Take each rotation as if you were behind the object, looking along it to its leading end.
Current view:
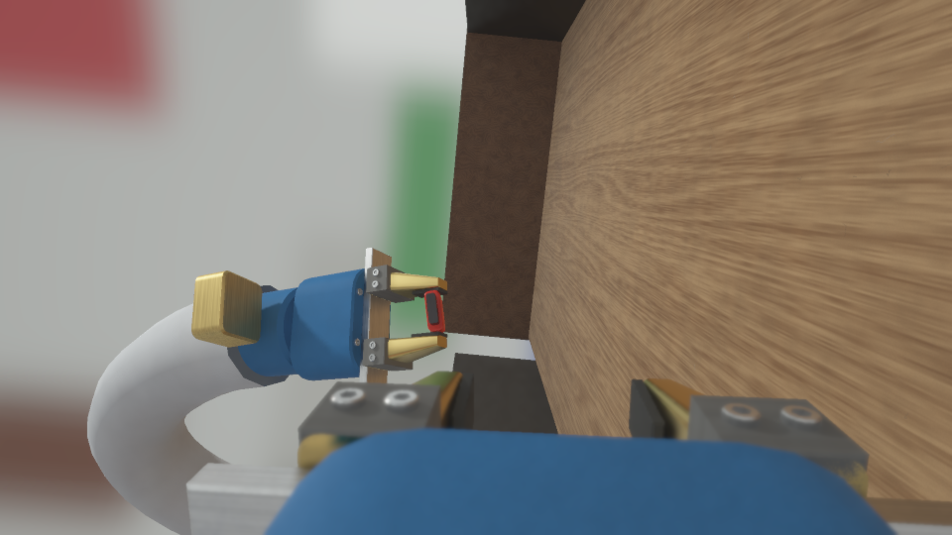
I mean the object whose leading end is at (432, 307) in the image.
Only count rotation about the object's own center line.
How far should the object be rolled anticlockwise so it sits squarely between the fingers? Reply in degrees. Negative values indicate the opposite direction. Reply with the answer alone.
7
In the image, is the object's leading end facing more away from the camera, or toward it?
Toward
